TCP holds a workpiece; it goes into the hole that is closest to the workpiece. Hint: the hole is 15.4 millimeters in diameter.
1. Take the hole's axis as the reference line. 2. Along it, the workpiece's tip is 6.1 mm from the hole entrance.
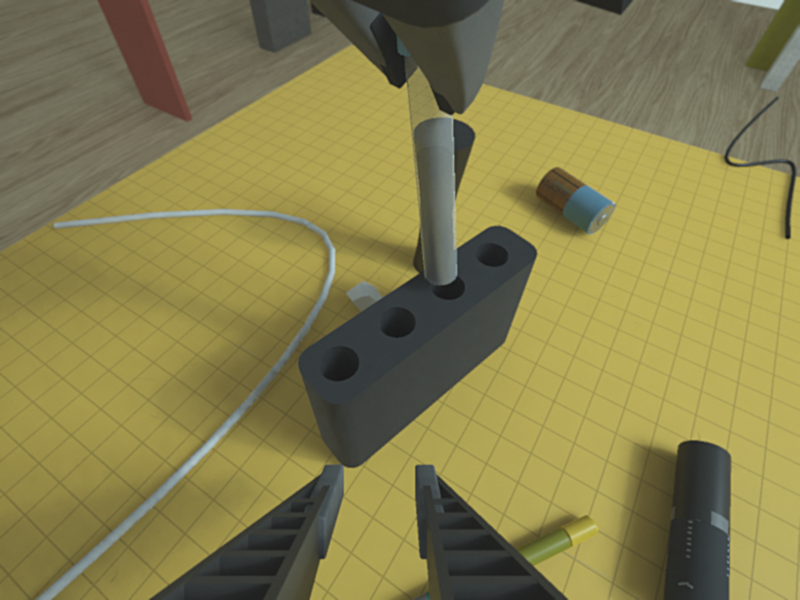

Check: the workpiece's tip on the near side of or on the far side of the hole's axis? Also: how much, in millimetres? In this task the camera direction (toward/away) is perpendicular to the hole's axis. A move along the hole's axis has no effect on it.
Far side, 0.1 mm

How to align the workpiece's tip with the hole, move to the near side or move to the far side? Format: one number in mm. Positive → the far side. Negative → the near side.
-0.1

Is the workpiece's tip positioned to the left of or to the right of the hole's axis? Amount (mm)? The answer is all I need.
Left, 3.4 mm

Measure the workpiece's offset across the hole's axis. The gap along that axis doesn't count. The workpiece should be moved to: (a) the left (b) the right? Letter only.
b

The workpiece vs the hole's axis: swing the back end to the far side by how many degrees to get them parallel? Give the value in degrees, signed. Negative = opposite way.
-7

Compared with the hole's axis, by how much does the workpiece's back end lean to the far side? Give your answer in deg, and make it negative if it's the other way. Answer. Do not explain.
+7

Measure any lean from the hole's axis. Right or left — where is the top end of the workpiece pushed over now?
It is pushed over to the left.

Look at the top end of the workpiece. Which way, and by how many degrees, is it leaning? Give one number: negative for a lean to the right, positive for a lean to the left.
+8°

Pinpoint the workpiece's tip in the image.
(440, 275)

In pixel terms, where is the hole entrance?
(447, 286)

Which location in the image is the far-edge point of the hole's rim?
(449, 273)

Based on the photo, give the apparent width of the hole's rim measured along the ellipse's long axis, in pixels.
36 px

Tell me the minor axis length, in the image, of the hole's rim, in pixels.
27 px

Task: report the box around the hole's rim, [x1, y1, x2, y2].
[429, 273, 465, 300]

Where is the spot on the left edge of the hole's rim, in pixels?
(430, 283)

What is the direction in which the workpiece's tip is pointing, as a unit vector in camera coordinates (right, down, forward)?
[0.11, 0.72, 0.68]

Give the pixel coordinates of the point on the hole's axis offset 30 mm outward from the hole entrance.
(455, 235)

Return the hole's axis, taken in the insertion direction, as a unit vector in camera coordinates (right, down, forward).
[-0.02, 0.62, 0.78]

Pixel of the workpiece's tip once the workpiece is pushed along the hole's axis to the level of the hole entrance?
(439, 284)

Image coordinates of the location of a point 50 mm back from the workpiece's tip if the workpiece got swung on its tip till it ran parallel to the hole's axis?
(454, 176)
